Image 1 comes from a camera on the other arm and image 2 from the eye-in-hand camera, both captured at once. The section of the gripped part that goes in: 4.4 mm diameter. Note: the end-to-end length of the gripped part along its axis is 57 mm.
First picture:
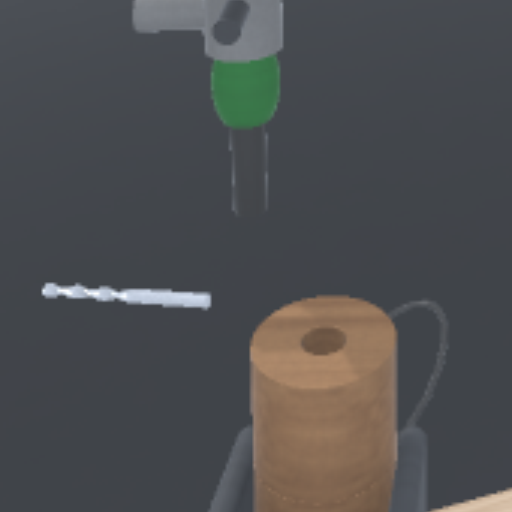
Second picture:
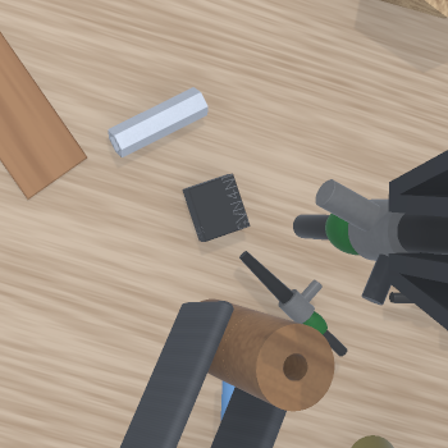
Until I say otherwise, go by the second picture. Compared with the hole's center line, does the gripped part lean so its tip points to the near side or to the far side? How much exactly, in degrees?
1° to the far side
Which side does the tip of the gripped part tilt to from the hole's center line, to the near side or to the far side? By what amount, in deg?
1° to the far side
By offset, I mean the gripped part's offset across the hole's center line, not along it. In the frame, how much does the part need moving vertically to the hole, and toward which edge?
25.2 mm, toward the bottom edge
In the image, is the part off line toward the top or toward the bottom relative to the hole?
Toward the top
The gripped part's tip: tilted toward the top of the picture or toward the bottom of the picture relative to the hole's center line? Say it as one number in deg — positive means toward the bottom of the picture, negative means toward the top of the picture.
1
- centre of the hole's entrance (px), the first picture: (323, 339)
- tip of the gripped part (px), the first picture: (251, 208)
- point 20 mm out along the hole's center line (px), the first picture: (320, 171)
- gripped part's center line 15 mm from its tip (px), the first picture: (246, 97)
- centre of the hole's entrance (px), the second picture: (295, 367)
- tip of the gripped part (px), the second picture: (303, 226)
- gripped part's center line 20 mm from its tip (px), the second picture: (368, 229)
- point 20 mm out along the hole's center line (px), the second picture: (360, 392)
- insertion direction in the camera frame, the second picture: [-0.24, 0.02, 0.97]
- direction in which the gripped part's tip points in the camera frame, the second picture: [-0.24, 0.04, 0.97]
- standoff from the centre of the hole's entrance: 2.3 mm
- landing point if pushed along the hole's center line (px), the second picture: (296, 225)
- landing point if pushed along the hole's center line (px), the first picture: (251, 225)
